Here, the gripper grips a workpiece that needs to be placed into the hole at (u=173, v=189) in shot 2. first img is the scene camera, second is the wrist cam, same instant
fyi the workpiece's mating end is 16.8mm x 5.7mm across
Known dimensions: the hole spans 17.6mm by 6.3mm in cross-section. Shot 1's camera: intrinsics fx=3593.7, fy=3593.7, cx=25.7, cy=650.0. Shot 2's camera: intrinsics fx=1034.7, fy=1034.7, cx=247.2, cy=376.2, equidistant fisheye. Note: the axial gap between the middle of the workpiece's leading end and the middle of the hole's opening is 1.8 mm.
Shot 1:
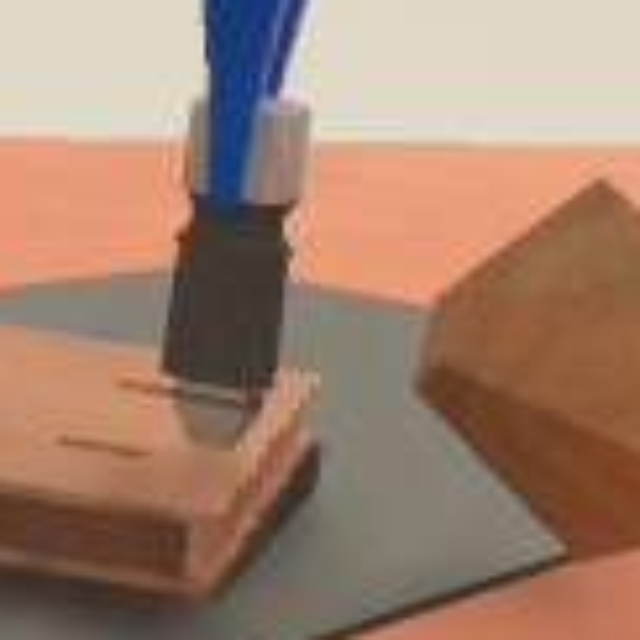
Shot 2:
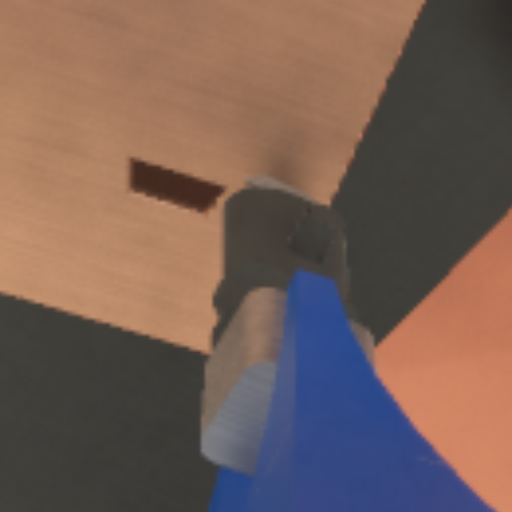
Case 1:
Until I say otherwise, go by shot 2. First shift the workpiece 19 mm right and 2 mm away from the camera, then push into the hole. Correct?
No. That move goes the wrong way. Turn the workpiece 7° counterclockwise, as seen from its rear end. Shift the workpiece 19 mm left and 2 mm away from the camera. Then slide it straight in.
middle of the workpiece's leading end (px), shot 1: (208, 445)
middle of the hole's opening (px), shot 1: (103, 447)
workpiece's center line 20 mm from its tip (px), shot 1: (222, 337)
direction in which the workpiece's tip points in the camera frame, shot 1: [-0.11, 0.95, 0.30]
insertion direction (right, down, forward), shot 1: [-0.11, 0.95, 0.30]
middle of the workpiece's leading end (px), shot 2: (283, 191)
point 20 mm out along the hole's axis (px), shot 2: (163, 248)
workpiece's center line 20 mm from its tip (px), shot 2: (285, 252)
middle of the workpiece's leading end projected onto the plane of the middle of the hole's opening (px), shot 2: (283, 187)
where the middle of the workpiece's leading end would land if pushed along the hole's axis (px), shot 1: (207, 454)
